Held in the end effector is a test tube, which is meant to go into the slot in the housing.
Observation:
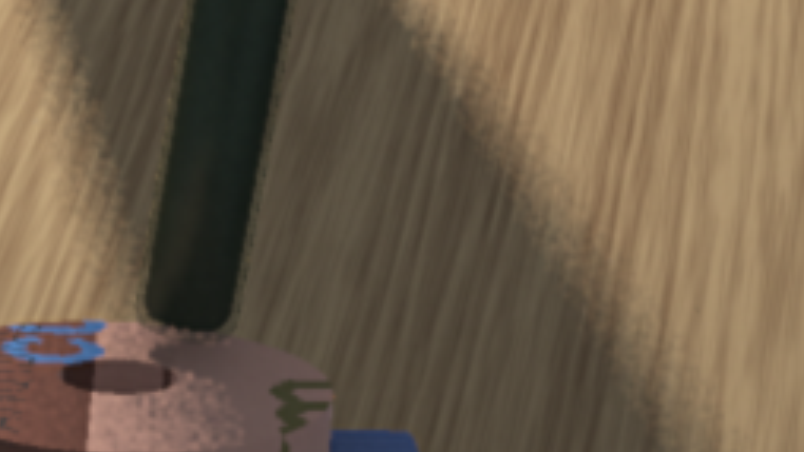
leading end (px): (184, 325)
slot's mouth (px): (117, 376)
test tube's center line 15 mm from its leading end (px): (213, 161)
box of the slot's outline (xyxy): [58, 358, 177, 394]
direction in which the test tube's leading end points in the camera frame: [-0.15, 0.98, 0.15]
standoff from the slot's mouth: 2.4 mm
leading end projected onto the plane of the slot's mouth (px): (183, 351)
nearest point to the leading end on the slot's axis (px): (119, 348)
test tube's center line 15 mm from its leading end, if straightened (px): (192, 156)
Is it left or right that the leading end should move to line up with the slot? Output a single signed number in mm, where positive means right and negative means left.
-5.4
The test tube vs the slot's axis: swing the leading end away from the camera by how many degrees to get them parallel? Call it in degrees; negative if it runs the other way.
-5
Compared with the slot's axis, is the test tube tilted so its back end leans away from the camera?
no
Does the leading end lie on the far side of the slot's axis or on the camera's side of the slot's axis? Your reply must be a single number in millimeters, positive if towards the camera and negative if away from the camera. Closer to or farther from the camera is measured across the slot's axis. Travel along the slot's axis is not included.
-8.1
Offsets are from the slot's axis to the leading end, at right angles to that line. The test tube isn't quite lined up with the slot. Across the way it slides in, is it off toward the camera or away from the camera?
away
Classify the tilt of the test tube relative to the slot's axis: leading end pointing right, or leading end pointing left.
left
